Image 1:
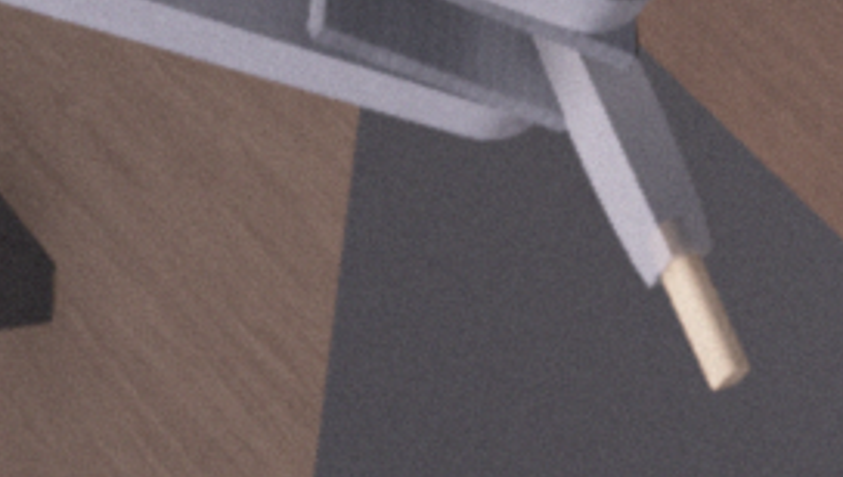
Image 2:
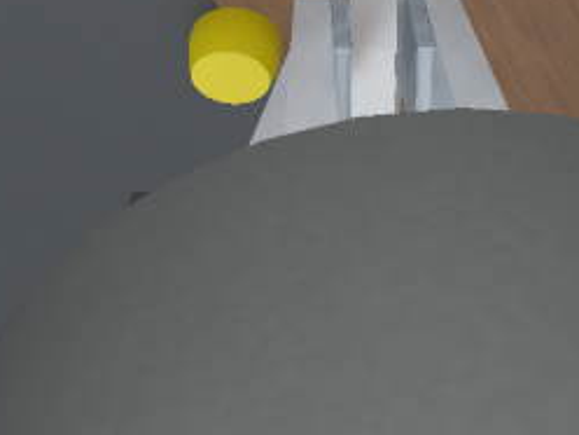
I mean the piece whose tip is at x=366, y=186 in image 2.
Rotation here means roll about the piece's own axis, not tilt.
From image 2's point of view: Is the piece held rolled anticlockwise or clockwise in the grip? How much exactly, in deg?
Clockwise, 17°
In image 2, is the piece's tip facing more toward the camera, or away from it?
Away
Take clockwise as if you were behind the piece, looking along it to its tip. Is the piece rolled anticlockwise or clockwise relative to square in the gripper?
Clockwise
